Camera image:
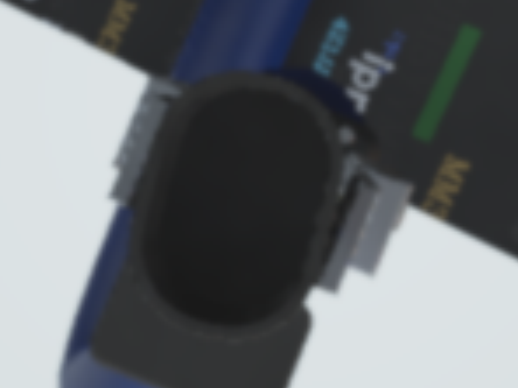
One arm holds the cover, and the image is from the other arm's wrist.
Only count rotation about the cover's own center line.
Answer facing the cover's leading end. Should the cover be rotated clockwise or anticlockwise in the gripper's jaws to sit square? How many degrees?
clockwise, 8 deg

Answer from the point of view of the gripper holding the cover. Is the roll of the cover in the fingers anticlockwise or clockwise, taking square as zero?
clockwise

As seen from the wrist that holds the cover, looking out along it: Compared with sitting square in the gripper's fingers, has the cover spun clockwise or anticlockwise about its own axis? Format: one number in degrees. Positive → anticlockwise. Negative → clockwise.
-8
